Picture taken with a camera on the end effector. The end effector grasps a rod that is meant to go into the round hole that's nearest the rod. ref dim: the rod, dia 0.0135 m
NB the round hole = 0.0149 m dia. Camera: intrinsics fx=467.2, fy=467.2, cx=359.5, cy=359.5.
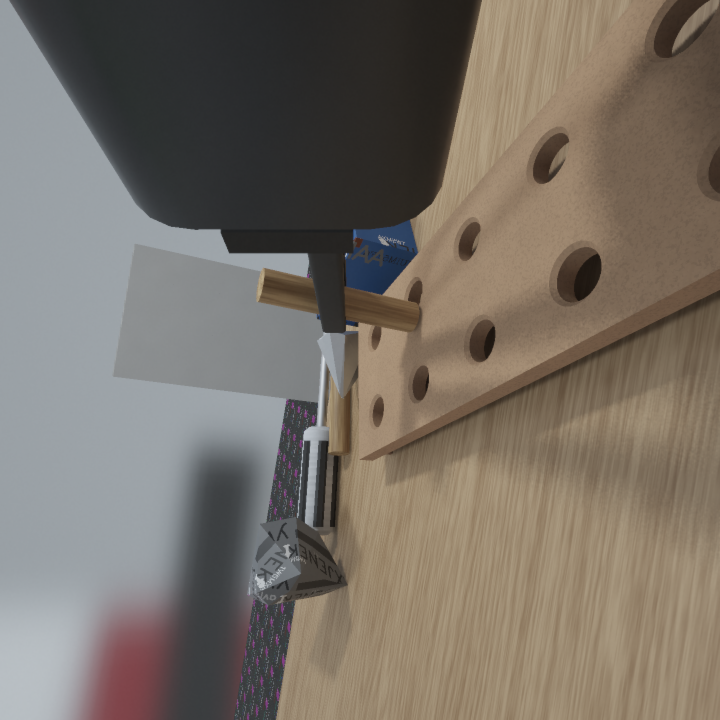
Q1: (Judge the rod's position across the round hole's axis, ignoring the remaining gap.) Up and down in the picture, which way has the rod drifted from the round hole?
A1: Down

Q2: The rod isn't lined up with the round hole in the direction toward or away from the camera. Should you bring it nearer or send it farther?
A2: Farther

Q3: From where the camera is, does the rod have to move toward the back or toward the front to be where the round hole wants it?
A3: back

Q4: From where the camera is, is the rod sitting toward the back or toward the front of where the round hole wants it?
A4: front
